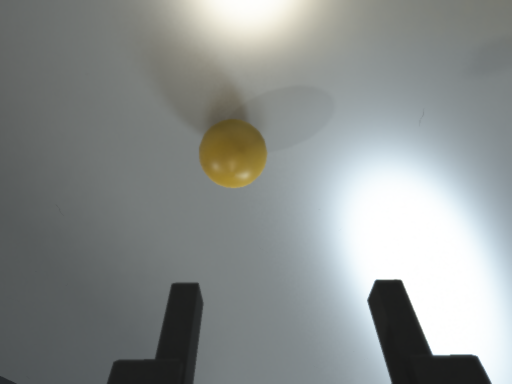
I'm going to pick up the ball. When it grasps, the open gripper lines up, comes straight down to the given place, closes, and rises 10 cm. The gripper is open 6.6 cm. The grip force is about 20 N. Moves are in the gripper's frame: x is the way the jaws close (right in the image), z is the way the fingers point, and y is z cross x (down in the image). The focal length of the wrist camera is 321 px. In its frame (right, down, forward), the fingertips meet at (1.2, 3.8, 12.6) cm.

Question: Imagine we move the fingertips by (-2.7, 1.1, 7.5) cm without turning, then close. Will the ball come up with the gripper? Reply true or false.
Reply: false
